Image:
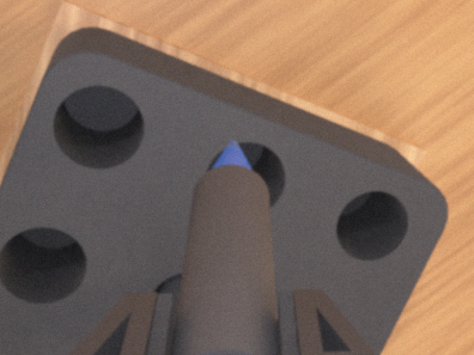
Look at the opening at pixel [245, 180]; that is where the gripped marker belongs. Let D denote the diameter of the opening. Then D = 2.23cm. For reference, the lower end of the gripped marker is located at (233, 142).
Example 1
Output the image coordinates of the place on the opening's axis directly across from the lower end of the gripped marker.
(253, 199)
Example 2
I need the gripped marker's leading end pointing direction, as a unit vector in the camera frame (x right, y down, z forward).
[-0.13, -0.41, 0.90]
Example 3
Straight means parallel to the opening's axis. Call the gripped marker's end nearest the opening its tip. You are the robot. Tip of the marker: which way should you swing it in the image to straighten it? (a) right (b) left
b
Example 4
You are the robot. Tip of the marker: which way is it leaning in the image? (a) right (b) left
a
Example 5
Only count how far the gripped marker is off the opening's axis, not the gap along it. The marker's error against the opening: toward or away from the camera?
Toward
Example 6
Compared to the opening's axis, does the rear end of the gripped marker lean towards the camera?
No
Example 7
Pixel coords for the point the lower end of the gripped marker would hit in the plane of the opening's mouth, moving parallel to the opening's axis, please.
(226, 127)
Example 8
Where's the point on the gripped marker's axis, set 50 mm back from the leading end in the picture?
(229, 243)
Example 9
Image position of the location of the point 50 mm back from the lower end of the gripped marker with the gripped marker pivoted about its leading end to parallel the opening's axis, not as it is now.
(266, 217)
